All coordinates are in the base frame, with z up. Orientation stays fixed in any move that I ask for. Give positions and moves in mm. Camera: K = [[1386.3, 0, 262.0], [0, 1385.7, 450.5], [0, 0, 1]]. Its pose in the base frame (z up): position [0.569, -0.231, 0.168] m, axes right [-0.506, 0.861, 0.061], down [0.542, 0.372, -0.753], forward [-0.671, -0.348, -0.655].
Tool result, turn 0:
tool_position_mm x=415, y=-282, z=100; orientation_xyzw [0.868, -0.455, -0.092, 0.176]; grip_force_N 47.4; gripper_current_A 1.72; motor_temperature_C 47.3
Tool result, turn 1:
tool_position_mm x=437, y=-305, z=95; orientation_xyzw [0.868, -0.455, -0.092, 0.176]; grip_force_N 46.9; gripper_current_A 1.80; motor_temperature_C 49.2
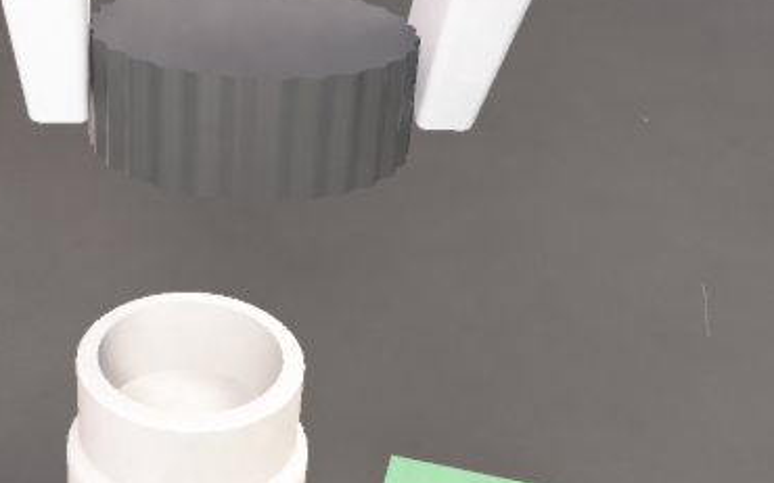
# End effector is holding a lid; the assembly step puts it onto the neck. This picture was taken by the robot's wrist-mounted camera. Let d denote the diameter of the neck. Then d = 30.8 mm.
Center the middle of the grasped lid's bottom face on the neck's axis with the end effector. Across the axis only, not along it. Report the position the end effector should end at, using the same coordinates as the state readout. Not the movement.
x=439, y=-311, z=95
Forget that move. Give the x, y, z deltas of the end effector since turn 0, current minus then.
x=22, y=-23, z=-5
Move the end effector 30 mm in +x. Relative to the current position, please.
x=30, y=0, z=0
